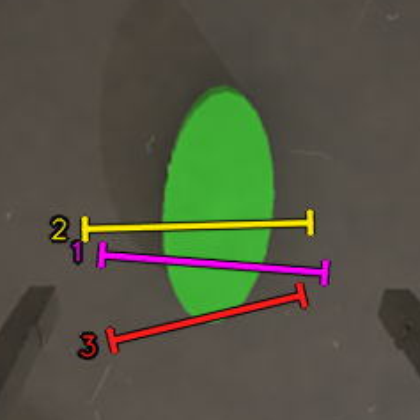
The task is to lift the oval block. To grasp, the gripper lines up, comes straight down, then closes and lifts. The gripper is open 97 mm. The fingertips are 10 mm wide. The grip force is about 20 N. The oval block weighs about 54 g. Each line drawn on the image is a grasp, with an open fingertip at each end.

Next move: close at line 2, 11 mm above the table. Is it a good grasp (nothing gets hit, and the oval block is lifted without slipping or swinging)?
Yes.
